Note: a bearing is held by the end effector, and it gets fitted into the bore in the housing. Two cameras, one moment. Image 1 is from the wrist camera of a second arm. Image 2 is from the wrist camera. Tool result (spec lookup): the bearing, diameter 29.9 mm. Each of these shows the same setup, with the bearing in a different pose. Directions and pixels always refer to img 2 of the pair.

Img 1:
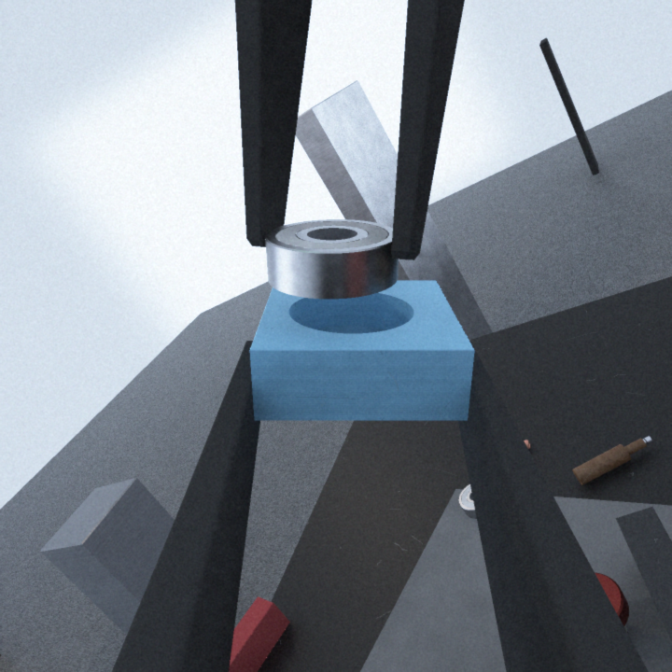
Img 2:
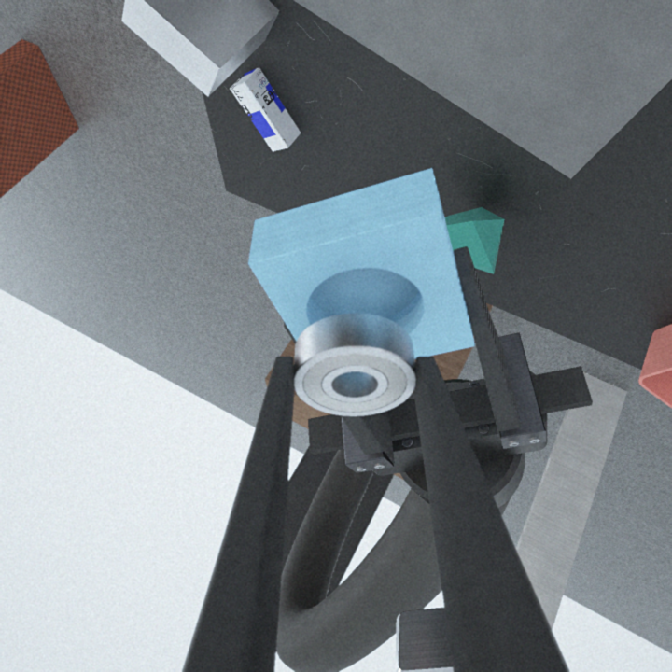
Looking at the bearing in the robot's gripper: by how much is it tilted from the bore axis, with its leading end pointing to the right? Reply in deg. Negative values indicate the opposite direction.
0.3
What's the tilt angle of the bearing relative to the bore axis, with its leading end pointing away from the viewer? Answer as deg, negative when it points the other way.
-1.8
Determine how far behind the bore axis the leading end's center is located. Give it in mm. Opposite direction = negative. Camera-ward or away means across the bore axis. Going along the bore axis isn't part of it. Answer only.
4.6
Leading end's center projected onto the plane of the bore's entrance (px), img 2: (353, 324)
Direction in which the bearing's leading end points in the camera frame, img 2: [0.00, -0.78, 0.63]

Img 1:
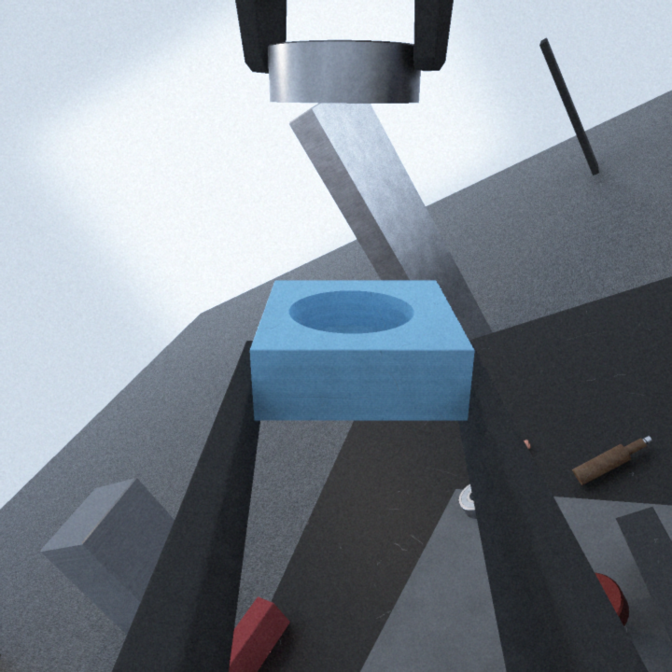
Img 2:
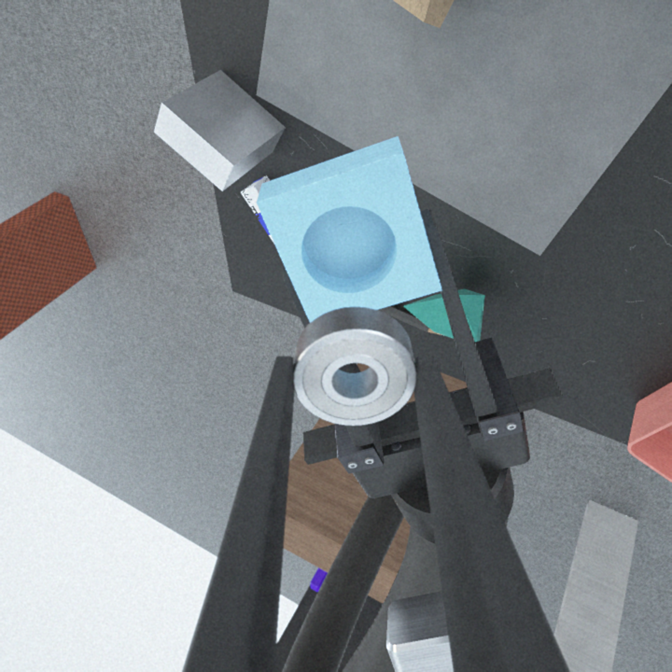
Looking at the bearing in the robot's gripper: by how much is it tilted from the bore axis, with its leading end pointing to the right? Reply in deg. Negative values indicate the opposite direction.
-0.5
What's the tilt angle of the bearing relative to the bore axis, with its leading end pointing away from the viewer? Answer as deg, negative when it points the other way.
-0.6
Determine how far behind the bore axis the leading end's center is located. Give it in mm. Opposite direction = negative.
6.4
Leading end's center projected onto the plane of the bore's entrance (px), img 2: (349, 269)
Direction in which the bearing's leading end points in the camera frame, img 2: [-0.02, -0.57, 0.82]

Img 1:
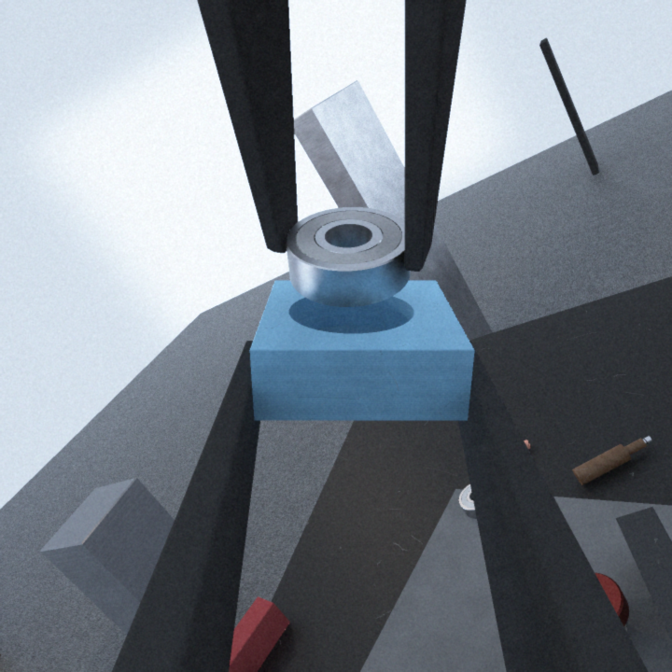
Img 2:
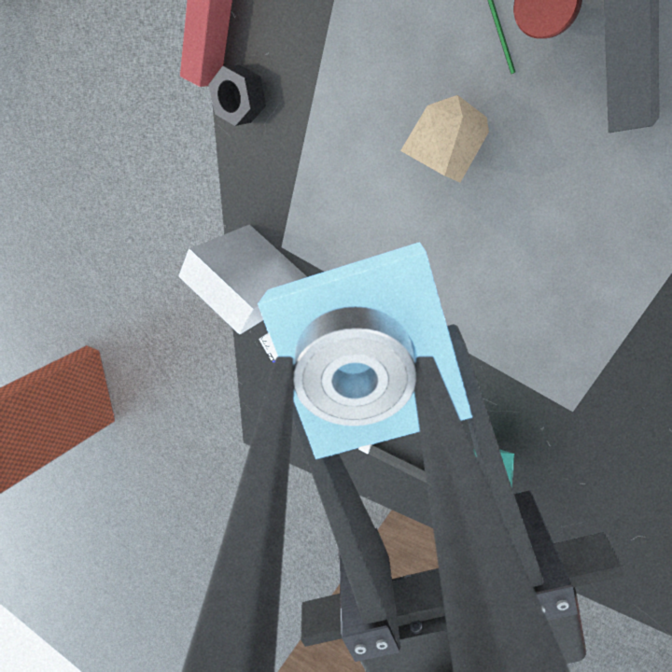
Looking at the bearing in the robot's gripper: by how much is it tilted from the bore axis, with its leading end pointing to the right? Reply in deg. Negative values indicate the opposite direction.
-3.0
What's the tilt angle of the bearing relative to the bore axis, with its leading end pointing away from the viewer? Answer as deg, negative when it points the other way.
-16.9
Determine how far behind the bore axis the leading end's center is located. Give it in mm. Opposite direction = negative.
-5.5
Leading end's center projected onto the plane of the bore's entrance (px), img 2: (354, 346)
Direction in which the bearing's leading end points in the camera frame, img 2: [-0.01, -0.56, 0.83]
